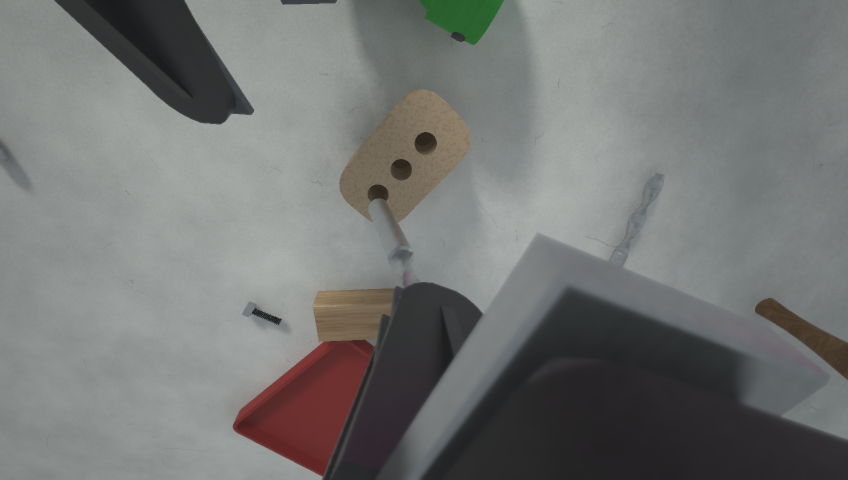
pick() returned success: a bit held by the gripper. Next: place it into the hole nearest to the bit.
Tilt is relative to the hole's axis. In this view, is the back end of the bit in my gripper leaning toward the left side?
No
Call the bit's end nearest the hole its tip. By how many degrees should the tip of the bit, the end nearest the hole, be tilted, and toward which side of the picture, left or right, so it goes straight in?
14° to the right
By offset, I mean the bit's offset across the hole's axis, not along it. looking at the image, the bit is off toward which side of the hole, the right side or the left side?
the right side
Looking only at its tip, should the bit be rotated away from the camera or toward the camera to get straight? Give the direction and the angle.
Away from the camera, 2°
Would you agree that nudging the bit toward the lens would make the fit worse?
Yes
